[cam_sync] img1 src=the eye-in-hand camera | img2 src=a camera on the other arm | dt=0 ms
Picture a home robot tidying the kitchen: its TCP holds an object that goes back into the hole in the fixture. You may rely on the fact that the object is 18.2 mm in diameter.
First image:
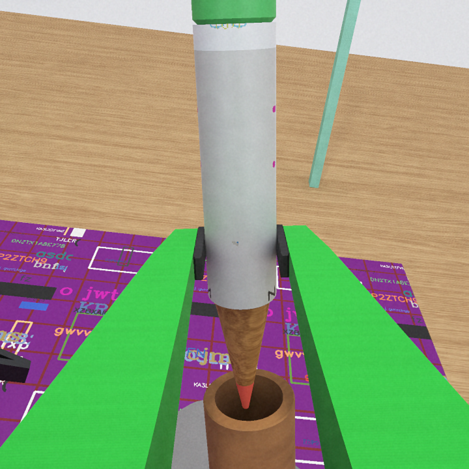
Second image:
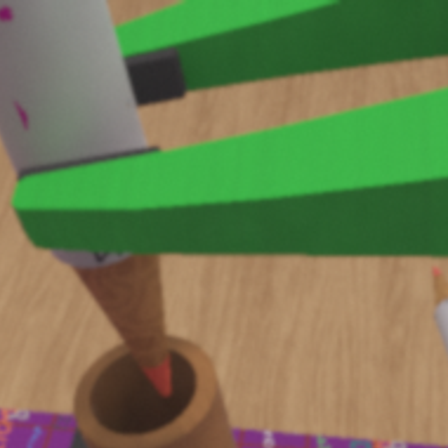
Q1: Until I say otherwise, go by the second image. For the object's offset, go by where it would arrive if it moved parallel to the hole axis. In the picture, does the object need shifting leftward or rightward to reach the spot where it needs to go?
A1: It needs shifting leftward.

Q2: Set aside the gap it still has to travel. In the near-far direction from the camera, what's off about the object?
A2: It's too near the camera.

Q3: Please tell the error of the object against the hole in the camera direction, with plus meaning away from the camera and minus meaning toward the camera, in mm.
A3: -2.8 mm
